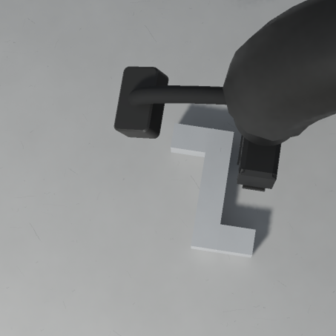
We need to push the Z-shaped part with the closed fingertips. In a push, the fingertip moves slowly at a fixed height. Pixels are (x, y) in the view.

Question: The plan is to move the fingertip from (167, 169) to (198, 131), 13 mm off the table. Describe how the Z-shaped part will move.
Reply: It slides, and turns clockwise by about 20° (seen from above).
